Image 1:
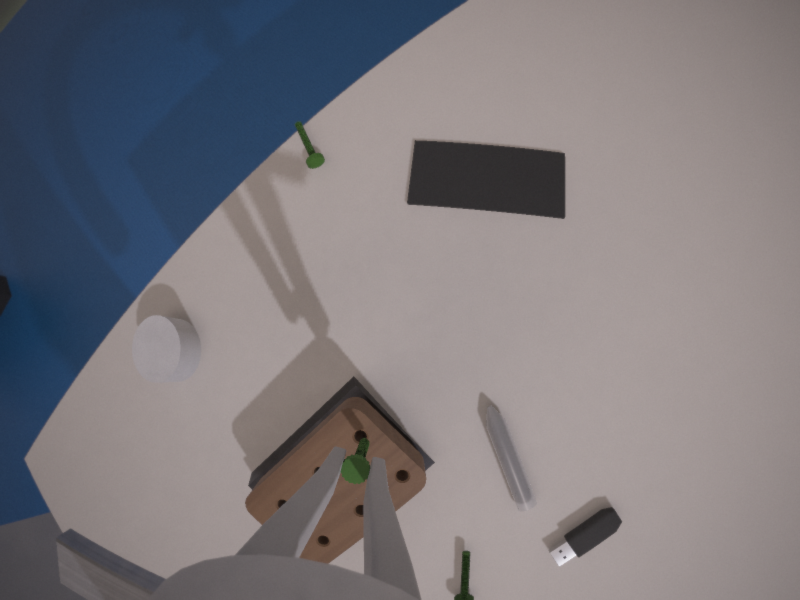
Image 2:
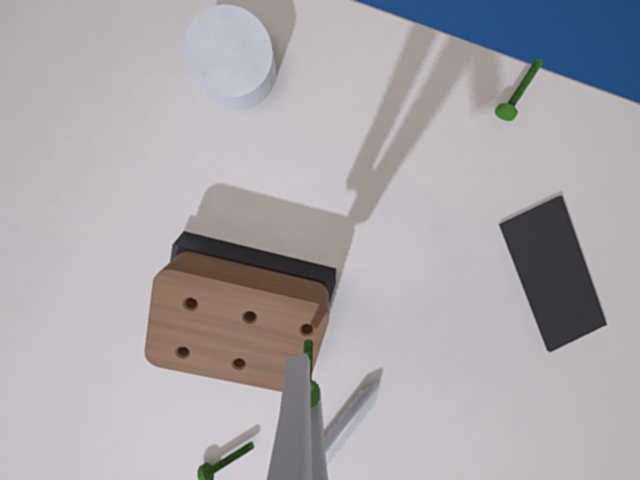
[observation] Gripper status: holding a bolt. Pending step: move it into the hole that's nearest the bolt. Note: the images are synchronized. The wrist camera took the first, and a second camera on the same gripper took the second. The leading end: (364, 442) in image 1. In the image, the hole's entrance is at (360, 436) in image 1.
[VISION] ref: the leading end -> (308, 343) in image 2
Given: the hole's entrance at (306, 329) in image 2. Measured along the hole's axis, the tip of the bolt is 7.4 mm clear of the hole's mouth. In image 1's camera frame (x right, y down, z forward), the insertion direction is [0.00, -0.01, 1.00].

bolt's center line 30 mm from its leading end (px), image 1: (356, 465)
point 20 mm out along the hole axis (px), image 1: (356, 450)
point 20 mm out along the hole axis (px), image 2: (305, 355)
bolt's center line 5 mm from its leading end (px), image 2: (308, 349)
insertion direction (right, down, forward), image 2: [-0.02, -0.32, 0.95]
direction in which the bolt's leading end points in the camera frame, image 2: [-0.02, -0.28, 0.96]
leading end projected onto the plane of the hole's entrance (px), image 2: (308, 334)
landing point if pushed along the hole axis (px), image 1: (365, 437)

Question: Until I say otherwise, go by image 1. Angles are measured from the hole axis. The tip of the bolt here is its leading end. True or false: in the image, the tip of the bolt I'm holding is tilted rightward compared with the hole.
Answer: True

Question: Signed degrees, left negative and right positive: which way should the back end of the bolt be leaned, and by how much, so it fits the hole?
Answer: +2°

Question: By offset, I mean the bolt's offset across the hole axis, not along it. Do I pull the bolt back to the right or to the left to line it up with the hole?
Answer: left
